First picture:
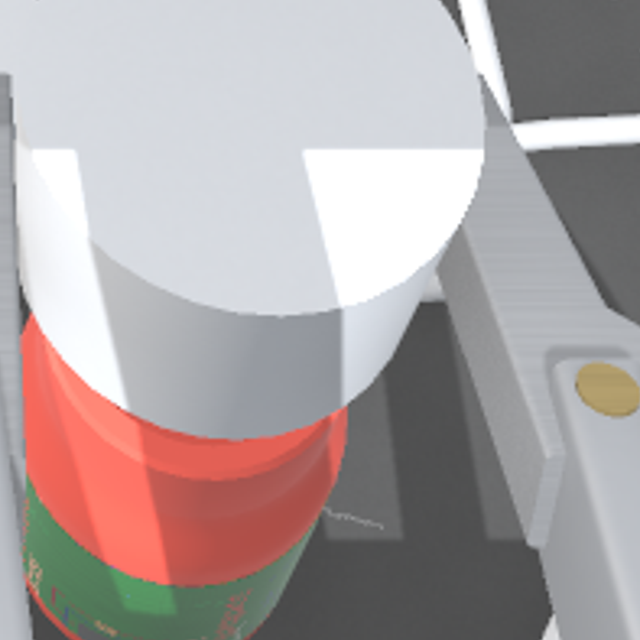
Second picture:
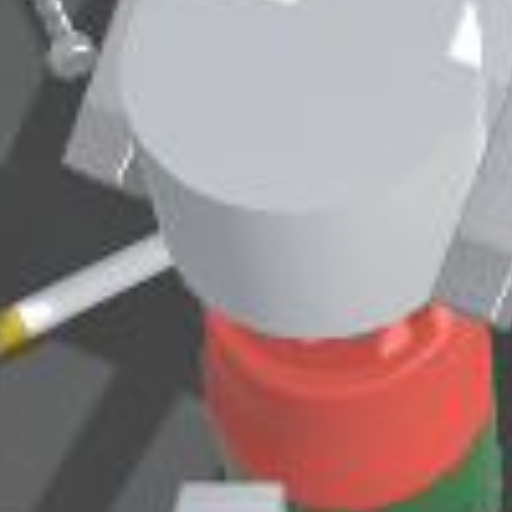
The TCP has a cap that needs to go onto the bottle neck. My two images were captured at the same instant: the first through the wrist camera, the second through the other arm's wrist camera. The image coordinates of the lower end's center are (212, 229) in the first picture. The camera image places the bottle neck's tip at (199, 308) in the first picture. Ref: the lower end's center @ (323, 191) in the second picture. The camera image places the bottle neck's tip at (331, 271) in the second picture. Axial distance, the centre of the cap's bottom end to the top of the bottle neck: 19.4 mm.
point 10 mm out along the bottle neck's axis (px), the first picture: (209, 268)
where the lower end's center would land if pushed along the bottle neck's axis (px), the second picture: (337, 272)
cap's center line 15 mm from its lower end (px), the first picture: (230, 156)

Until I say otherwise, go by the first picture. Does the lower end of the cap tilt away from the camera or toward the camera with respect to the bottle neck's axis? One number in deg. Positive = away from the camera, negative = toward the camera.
0
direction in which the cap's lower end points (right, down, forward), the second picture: [0.04, 0.61, 0.79]
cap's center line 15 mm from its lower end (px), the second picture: (311, 121)
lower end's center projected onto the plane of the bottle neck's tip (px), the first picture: (192, 310)
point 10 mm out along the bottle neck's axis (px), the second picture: (324, 231)
